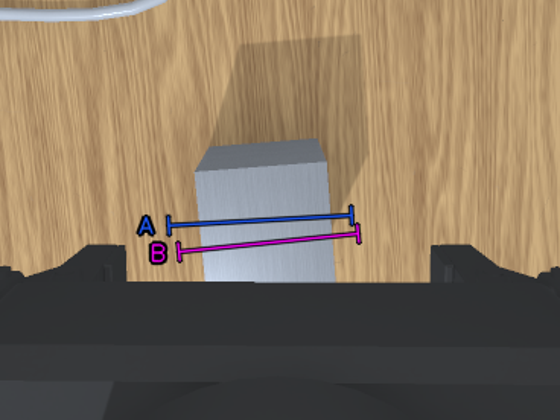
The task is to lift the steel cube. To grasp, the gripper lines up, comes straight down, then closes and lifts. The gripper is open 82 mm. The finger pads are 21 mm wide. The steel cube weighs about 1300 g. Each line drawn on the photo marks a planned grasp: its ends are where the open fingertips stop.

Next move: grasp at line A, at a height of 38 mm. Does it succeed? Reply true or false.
true
